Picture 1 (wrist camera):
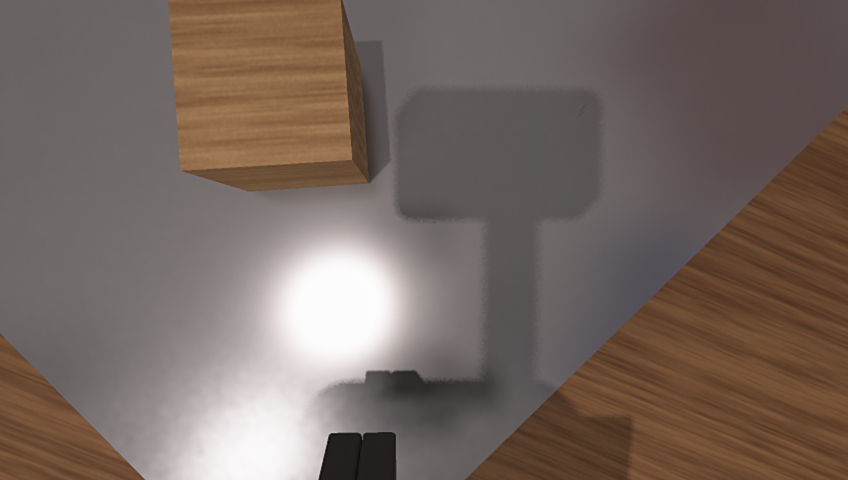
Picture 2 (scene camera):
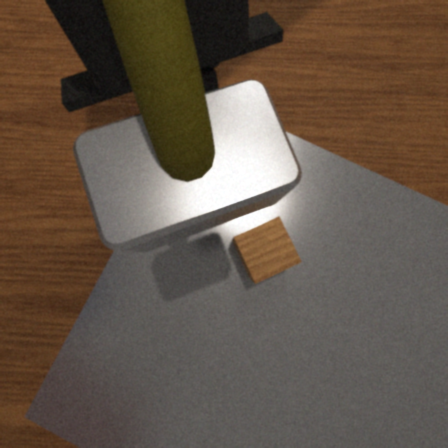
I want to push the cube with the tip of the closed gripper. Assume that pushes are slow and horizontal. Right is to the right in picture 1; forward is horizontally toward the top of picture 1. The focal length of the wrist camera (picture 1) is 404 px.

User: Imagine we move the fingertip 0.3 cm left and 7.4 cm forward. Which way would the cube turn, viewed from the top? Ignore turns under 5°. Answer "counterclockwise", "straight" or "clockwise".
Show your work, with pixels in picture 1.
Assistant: The push goes from (363, 465) to (351, 133).
In picture 1, it goes mostly up.
The center of mass is at (286, 108). Projected to the push's height, it's at (276, 97).
The push's line passes right of the center of mass.
Pushing up, right of the center of mass, turns it counterclockwise.
Answer: counterclockwise
